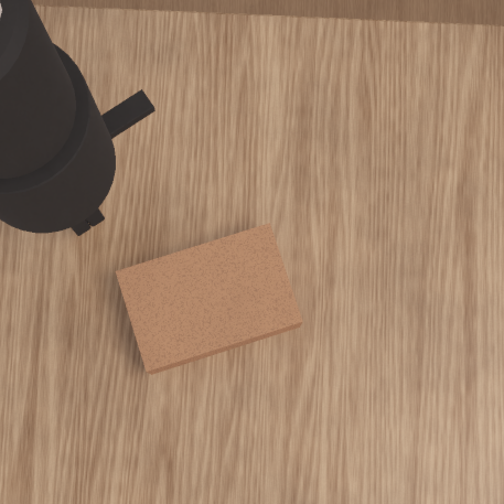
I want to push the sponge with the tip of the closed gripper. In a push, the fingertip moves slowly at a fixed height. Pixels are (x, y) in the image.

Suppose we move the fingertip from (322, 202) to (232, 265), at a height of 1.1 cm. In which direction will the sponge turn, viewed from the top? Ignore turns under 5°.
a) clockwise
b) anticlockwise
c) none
b
